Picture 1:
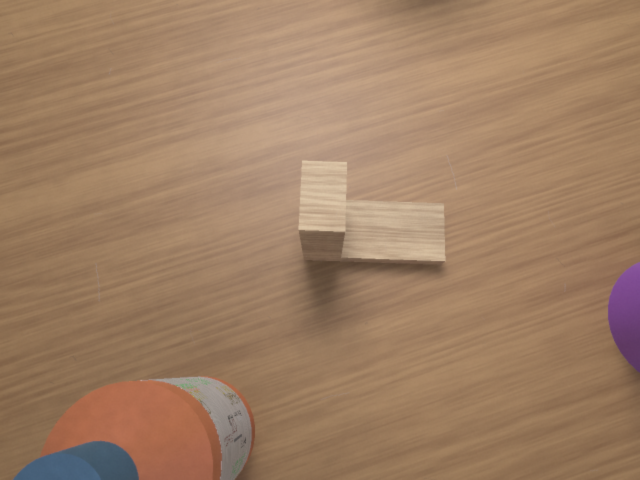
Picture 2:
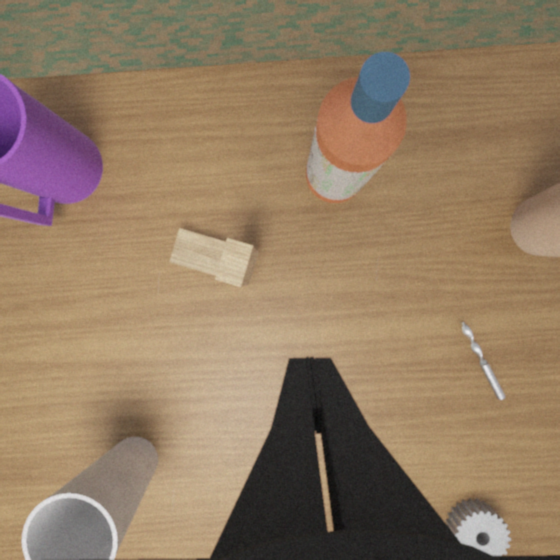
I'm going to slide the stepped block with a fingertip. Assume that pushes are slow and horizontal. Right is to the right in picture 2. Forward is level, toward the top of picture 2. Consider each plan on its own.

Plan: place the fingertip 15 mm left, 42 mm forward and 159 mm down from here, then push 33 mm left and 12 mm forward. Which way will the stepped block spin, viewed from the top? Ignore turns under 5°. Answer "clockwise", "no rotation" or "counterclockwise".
counterclockwise

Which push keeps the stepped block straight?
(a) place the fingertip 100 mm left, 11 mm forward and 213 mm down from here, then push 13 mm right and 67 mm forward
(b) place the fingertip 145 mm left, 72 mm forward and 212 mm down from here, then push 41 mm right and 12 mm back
(b)

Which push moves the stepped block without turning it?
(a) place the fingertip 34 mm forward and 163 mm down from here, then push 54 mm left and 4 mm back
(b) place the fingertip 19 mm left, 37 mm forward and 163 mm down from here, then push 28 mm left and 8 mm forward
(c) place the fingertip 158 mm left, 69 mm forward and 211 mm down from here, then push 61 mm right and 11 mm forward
(b)

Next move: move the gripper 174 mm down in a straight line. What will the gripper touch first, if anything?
Nothing
